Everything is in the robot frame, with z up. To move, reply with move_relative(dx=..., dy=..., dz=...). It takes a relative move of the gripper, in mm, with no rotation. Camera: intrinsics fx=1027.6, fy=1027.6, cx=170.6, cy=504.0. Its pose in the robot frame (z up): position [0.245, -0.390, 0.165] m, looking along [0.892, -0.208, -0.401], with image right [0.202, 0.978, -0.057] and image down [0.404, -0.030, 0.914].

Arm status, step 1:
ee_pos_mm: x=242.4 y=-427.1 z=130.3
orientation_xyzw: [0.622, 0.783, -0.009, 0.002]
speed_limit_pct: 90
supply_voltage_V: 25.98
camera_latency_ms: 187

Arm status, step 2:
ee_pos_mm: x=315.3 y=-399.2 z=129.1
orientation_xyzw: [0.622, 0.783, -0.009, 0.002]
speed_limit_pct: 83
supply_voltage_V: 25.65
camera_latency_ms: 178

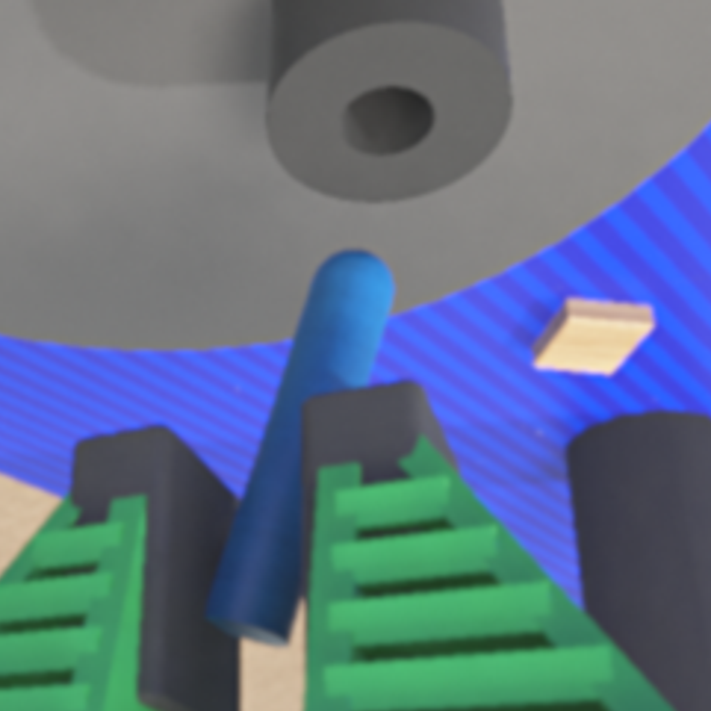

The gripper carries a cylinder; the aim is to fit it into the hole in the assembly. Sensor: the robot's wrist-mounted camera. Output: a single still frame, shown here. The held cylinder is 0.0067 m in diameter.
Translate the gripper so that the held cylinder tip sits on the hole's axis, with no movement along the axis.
move_relative(dx=-3.7, dy=2.3, dz=0.0)

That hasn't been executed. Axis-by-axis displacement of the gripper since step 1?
x=72.9 y=27.9 z=-1.2

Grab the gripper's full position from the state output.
x=315.3 y=-399.2 z=129.1
